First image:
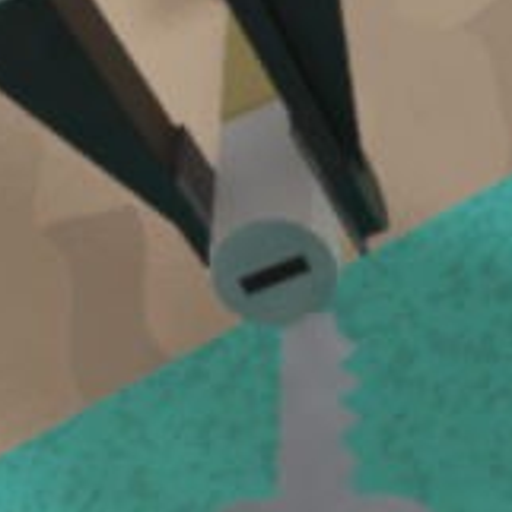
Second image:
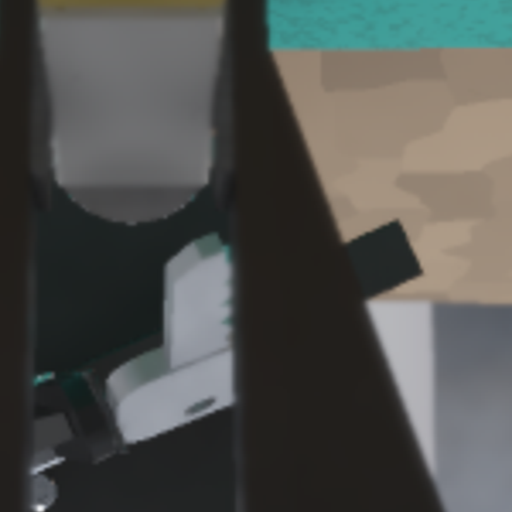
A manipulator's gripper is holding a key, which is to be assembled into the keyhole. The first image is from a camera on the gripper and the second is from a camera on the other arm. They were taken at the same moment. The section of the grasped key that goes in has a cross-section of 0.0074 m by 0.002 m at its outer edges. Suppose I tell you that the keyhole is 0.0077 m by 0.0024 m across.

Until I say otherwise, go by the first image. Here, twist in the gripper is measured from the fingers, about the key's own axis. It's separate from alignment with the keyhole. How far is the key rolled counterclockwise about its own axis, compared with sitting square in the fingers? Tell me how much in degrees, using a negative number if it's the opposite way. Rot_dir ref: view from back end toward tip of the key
3
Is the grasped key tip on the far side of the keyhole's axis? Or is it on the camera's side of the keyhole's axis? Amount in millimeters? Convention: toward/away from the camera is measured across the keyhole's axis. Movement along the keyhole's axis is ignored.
Camera's side, 6 mm
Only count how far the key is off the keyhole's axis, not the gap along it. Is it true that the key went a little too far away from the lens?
No
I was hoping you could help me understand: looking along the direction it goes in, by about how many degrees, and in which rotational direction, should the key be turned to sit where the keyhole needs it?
22° counterclockwise
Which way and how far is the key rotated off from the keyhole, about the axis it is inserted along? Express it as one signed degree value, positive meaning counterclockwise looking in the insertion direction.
-22°
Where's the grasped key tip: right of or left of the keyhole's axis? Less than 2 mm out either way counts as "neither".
Right
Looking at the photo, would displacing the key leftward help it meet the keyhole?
Yes
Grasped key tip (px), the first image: [322, 321]
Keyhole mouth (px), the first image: [274, 274]
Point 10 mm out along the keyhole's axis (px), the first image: [273, 334]
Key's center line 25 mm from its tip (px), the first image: [321, 495]
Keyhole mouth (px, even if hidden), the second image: [132, 147]
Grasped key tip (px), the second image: [209, 246]
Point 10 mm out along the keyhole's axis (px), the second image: [132, 195]
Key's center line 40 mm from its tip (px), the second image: [195, 387]
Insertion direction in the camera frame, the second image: [0.01, -0.46, -0.89]
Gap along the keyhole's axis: 15 mm
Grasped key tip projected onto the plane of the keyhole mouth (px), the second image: [216, 178]
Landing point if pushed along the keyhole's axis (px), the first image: [322, 230]
